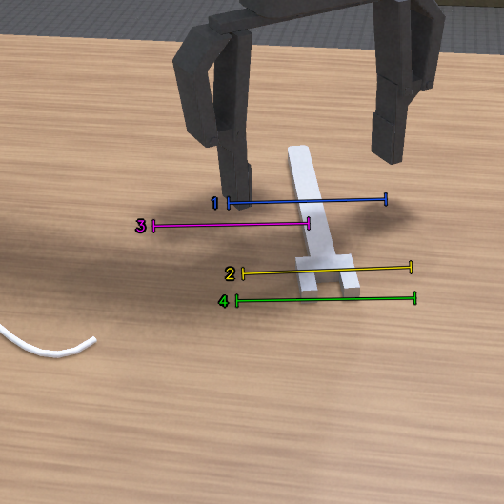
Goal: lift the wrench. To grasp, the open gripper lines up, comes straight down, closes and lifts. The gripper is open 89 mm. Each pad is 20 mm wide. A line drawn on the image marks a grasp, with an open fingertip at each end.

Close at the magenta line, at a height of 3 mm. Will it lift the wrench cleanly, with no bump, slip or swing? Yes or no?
No
